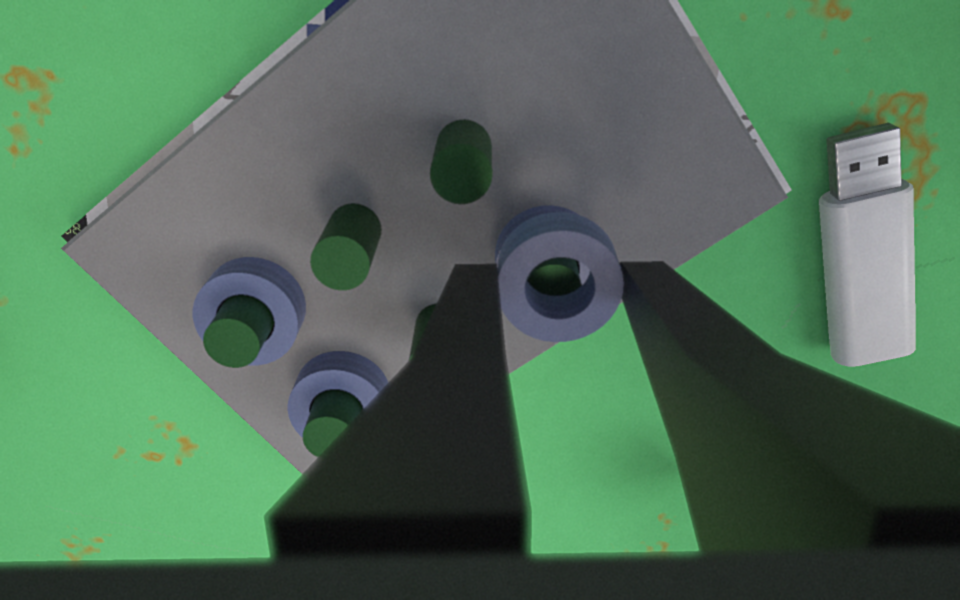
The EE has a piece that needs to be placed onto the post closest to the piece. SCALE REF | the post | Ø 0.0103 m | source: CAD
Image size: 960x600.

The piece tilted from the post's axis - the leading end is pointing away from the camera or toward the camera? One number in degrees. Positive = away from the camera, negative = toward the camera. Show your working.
If it were straight, the piece would be seen about 24° from end-on
It's seen about 27° from end-on
Its tail end leans 27 - 24 = 3° away from the camera, so its leading end points toward the camera
Answer: -3
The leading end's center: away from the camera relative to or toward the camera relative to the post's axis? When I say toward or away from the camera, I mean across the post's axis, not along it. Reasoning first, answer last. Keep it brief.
Leading end at (556, 266), post at (553, 291)
Gap along the axis ≈ 2.4 mm
Pushed straight on, it lands at (555, 261)
Its miss has a component of 29.4 px toward the camera
Scale that way ≈ 5.2 px/mm
Offset = 29.4 / 5.2 = 5.7 mm
Answer: toward
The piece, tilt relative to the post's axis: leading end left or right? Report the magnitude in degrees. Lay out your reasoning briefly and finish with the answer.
Leading end at (556, 266)
10 mm back along its center line: (560, 294)
If it were straight, that would be at (561, 292)
The difference has a component of 1.6 px left
At about 6.35 px/mm, that's 1.6 / 6.35 = 0.3 mm
Its tail end leans asin(0.3 / 10) = 2° that way, so its leading end points right
Answer: 2 deg right
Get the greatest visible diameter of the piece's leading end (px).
120
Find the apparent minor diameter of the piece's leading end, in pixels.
106
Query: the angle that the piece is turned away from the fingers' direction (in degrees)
5
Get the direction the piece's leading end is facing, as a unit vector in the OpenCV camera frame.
[0.02, -0.48, 0.88]
